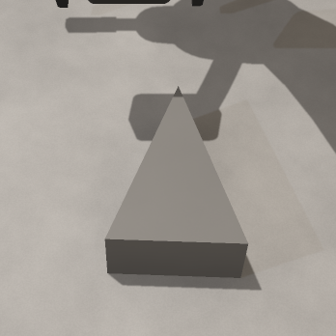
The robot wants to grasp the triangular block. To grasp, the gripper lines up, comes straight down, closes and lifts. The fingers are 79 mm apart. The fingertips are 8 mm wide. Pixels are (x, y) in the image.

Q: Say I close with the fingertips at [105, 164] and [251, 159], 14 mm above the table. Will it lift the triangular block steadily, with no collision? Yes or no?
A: Yes
